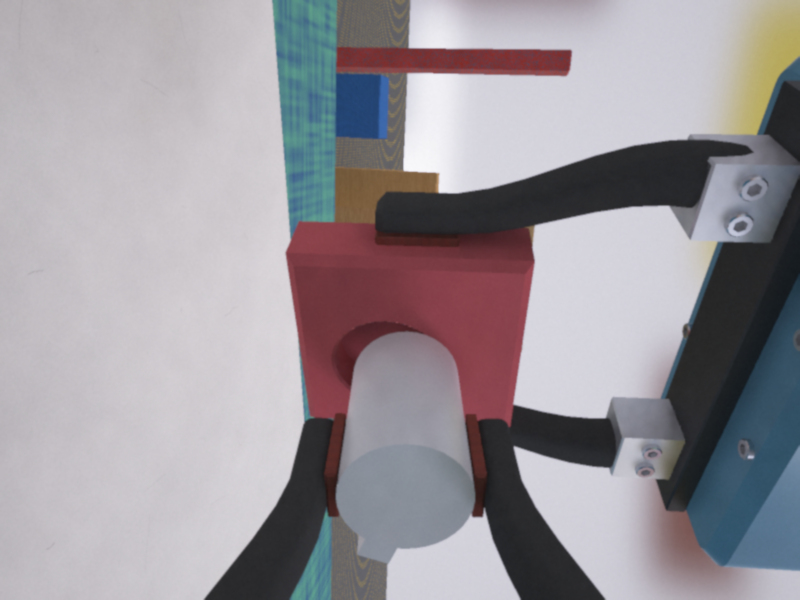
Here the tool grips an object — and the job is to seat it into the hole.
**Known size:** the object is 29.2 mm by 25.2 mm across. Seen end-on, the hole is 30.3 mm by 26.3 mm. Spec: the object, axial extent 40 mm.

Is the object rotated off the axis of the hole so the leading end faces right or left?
Left

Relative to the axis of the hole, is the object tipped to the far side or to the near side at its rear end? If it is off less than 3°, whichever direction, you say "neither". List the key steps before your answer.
Leading end at [405, 377]
30 mm back along its center line: [405, 461]
If it were straight, that would be at [395, 482]
The difference has a component of 18.7 px to the near side
At about 3.11 px/mm, that's 18.7 / 3.11 = 6.0 mm
Its rear end leans asin(6.0 / 30) = 12° that way, so its leading end points to the far side
Answer: Near side

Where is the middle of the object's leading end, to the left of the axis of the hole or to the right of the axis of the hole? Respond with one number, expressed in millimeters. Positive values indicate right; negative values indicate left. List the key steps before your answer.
Leading end at [405, 377], hole at [387, 364]
Gap along the axis ≈ 3.0 mm
Pushed straight in, it lands at [406, 368]
Its miss has a component of 19.6 px right
Scale that way ≈ 4.07 px/mm
Offset = 19.6 / 4.07 = 4.8 mm
Answer: 4.8

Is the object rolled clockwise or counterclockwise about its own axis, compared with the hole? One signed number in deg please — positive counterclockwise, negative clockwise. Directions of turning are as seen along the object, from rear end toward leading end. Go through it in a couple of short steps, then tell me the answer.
Across its leading end, its midline runs from [357, 360] to [452, 393]
Matched to the hole, that would run from [354, 377] to [457, 377]
So it's rolled about 22° clockwise
Answer: -22
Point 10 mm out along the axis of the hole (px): [383, 394]
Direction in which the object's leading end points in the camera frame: [0.01, -0.44, 0.90]
